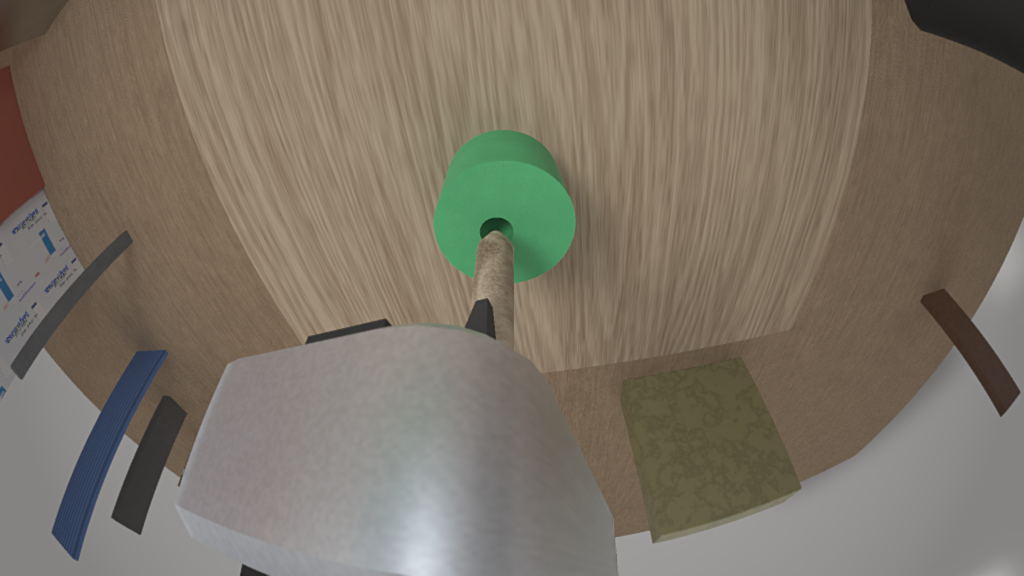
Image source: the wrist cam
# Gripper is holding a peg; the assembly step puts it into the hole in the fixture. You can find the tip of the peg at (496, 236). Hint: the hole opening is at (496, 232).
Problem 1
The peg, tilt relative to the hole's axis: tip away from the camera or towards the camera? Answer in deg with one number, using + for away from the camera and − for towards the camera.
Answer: -5
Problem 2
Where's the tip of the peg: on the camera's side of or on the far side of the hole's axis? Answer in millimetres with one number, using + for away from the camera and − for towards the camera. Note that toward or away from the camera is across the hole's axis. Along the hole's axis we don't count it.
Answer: -1
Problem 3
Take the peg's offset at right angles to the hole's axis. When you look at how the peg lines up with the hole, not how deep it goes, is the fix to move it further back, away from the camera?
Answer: Yes
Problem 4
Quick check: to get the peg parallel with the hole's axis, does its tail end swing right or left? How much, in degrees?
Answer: right, 2°
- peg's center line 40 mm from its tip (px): (492, 296)
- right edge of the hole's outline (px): (513, 232)
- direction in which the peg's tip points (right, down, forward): [0.00, -0.70, 0.72]
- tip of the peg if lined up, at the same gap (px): (496, 239)
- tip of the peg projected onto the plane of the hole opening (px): (496, 229)
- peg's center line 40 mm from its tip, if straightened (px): (496, 290)
